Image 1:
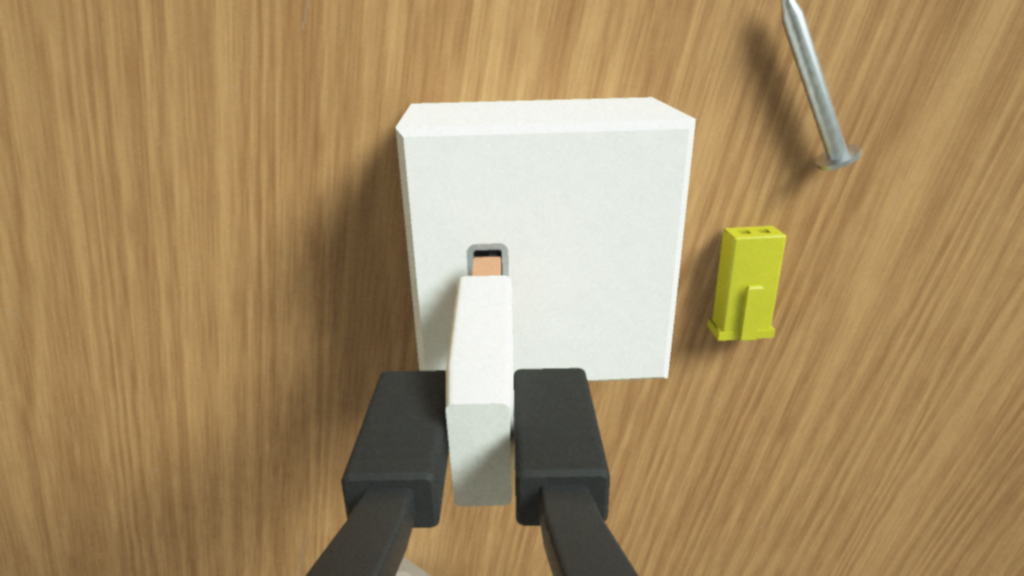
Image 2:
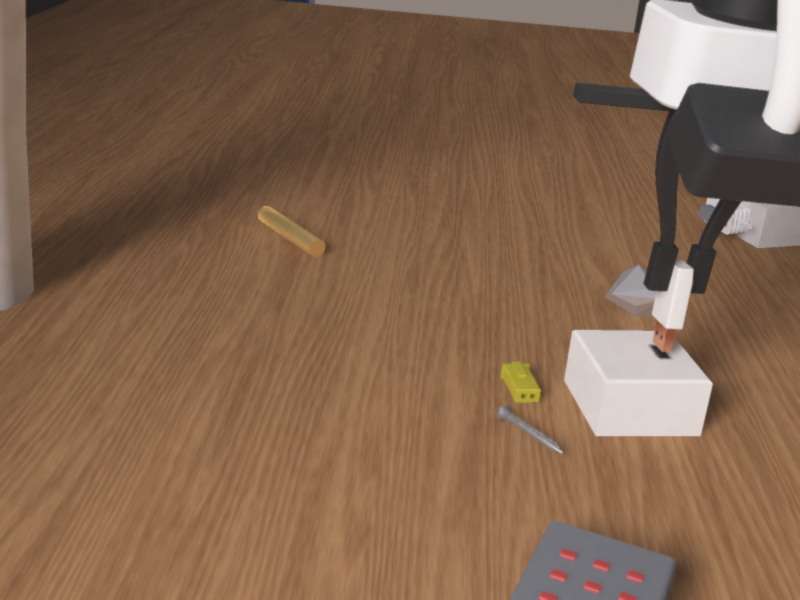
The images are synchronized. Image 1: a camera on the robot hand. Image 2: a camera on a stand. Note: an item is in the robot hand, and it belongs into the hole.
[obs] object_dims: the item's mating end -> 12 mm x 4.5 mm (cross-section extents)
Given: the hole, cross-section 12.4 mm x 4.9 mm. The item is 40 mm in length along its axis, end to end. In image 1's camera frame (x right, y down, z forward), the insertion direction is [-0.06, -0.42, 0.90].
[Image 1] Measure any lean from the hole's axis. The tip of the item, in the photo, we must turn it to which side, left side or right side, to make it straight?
left
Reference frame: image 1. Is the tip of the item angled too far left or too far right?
Too far right
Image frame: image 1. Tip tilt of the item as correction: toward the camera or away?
As correction, the tip should be tilted 5° away from the camera.
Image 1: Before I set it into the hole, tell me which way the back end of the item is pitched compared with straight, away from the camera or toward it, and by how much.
Away from the camera by 5°
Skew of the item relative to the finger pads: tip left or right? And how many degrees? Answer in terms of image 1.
0°
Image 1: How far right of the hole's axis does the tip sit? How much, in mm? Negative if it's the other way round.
0
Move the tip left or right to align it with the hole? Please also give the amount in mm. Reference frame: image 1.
0 mm
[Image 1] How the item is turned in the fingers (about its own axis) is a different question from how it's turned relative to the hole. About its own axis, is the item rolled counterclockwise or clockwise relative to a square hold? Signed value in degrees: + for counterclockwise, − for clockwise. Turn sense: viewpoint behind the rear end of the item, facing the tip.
0
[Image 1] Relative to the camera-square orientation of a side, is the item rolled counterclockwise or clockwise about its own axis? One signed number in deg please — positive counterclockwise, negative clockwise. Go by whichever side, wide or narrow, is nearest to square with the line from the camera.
+4
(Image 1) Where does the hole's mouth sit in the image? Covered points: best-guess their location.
(488, 282)
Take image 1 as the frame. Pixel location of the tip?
(488, 287)
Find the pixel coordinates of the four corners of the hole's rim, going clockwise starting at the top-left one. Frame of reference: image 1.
(473, 250), (501, 249), (503, 313), (476, 314)
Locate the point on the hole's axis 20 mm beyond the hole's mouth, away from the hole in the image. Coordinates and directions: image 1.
(491, 339)
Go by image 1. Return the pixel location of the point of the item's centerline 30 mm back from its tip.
(483, 402)
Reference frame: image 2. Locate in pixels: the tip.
(661, 347)
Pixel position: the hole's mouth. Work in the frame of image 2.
(660, 351)
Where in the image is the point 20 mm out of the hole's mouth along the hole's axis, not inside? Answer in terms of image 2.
(668, 311)
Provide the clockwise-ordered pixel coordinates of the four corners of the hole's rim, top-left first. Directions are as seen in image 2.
(650, 345), (660, 345), (670, 358), (660, 358)
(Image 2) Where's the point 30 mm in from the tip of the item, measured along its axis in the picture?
(674, 283)
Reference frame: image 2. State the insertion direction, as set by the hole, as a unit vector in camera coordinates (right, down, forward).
[-0.08, 0.91, 0.41]
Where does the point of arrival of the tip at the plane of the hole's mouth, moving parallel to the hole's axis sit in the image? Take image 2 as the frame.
(660, 352)
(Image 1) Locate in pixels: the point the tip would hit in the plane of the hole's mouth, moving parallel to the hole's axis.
(488, 281)
